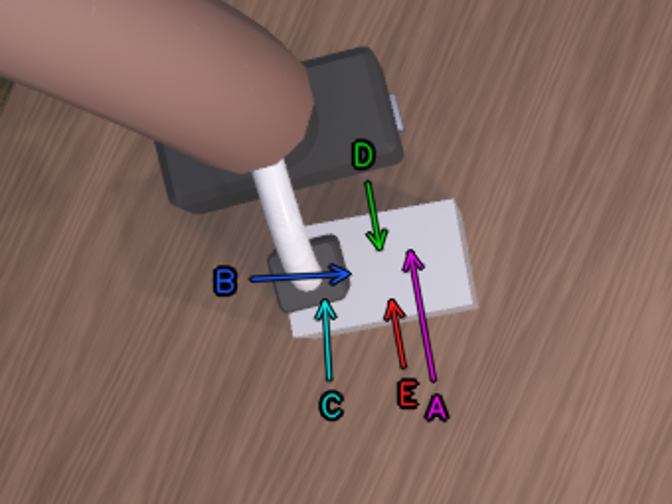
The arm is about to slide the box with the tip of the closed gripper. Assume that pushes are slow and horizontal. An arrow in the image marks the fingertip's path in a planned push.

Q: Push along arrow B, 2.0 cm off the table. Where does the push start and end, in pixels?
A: From [252, 279] to [347, 273]

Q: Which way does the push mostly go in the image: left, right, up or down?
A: right

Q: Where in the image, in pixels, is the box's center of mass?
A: [381, 271]

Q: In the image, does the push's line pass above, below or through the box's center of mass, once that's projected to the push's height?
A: Through it

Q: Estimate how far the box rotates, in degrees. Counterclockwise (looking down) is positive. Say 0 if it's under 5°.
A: 0
